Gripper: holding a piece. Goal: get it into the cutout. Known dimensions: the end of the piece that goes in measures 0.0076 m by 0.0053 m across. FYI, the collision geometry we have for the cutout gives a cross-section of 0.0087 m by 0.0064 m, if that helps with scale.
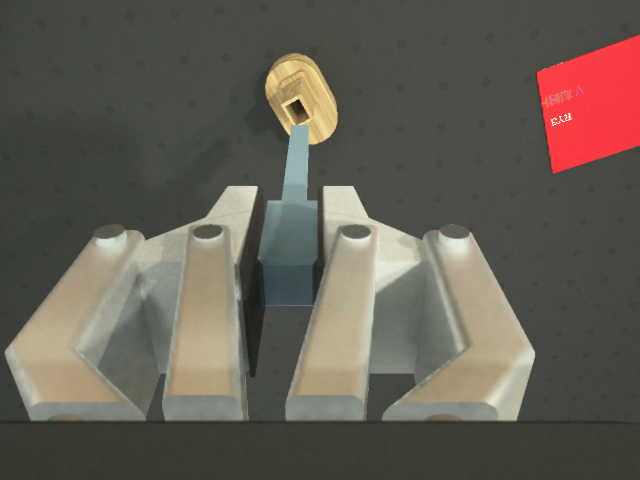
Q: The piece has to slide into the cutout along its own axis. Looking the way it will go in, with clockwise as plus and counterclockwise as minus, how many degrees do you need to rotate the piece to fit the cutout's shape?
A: -29°
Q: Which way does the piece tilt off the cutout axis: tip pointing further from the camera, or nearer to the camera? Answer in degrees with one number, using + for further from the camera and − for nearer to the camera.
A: 1
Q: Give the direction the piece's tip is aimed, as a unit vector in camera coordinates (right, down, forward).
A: [-0.01, -0.50, 0.87]
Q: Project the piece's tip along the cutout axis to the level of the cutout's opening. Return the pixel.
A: (303, 101)
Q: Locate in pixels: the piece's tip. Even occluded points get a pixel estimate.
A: (300, 136)
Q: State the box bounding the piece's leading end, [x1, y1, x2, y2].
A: [291, 125, 308, 148]
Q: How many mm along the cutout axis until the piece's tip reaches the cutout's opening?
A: 39 mm
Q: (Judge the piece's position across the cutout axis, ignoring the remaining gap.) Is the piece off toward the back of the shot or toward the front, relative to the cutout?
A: Toward the front
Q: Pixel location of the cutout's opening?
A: (297, 112)
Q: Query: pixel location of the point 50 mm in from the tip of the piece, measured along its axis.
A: (294, 207)
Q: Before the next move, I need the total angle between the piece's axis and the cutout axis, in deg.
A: 1 deg
